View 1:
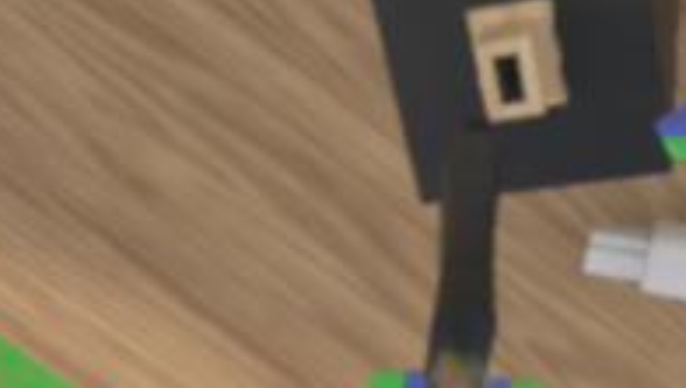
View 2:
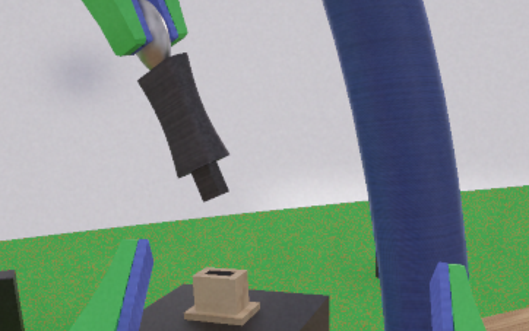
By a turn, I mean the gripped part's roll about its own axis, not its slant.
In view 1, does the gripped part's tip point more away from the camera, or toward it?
away
